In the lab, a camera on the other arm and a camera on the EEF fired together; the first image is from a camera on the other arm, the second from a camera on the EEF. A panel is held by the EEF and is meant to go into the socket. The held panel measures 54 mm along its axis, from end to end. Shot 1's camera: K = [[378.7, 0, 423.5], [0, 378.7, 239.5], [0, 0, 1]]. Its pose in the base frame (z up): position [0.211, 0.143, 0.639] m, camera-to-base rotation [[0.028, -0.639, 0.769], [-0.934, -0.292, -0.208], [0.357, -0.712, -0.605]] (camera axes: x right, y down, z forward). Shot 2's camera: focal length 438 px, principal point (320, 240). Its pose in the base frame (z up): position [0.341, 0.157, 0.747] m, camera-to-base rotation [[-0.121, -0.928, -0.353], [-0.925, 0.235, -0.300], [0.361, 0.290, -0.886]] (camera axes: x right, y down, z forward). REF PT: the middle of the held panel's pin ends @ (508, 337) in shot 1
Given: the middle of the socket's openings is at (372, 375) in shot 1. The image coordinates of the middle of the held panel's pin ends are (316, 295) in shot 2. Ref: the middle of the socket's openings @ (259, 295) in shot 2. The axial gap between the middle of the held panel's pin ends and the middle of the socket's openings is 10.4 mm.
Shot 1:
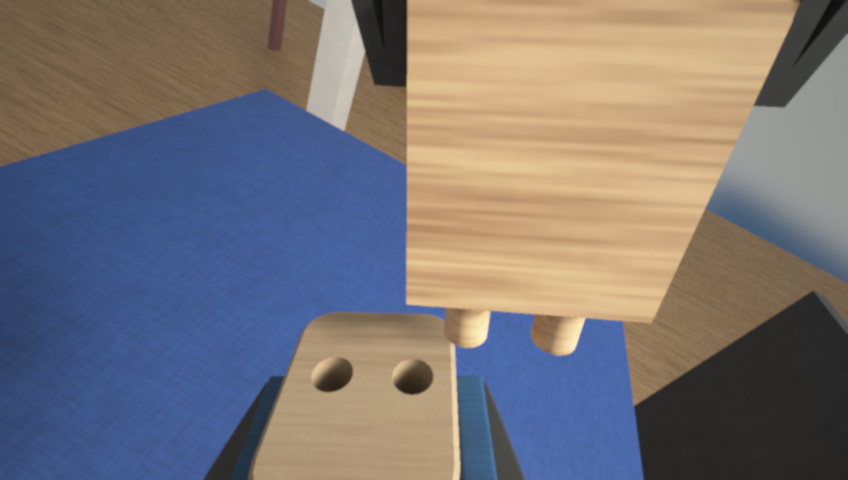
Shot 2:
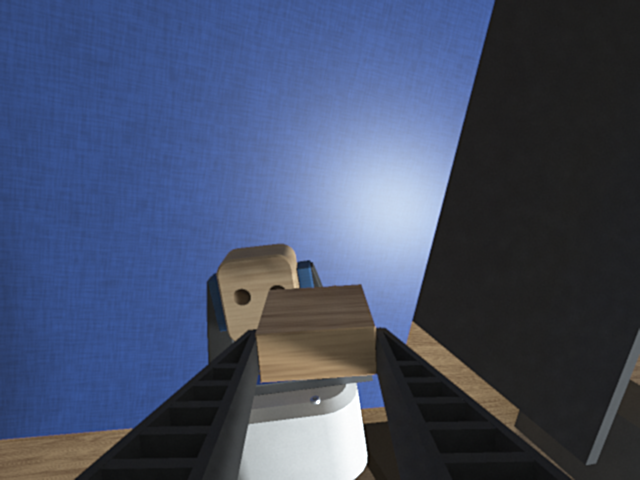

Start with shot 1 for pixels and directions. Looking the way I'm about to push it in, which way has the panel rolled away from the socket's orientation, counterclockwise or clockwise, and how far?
Clockwise, 3°.
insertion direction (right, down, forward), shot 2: [0.01, -0.28, 0.96]

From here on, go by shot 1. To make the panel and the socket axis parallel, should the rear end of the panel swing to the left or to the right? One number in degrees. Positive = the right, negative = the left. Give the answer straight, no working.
-1
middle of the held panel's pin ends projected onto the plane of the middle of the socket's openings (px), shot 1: (501, 371)
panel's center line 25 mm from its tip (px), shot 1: (532, 219)
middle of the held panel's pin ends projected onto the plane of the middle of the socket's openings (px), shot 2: (316, 285)

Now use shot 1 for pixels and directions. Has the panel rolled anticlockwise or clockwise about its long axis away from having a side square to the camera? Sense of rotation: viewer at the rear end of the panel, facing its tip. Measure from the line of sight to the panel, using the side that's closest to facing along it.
anticlockwise

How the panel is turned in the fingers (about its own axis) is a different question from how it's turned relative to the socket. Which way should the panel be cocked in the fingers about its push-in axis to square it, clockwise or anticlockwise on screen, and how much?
clockwise, 3°

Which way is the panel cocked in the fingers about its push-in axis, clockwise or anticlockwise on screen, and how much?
anticlockwise, 3°

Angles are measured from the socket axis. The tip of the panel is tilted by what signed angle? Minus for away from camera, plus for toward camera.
+3°
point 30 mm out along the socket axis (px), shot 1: (357, 255)
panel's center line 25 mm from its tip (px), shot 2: (316, 318)
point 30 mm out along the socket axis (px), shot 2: (249, 326)

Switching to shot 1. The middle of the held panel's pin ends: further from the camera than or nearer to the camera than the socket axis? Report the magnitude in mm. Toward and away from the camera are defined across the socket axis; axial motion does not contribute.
2.3 mm further

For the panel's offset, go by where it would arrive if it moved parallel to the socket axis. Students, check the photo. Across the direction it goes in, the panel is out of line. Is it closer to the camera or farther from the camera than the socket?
Farther

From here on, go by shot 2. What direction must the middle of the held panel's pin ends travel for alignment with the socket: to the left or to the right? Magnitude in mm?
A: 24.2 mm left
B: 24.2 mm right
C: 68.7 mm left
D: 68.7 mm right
A

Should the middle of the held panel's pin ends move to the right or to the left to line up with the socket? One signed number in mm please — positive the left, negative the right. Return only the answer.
24.2

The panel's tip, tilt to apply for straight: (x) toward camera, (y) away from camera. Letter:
x

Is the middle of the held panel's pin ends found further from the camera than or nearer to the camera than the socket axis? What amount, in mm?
9.6 mm nearer

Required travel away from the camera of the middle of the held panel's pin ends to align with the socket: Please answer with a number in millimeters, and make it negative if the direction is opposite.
9.6
